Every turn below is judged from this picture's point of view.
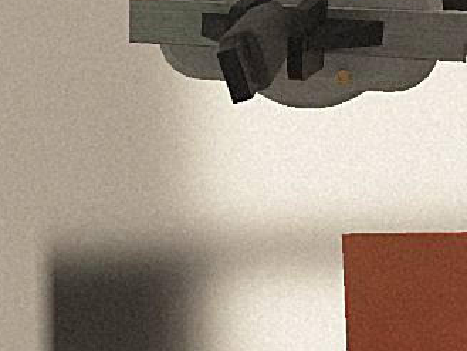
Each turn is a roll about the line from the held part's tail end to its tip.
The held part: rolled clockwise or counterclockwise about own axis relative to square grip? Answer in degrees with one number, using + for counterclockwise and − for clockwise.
20
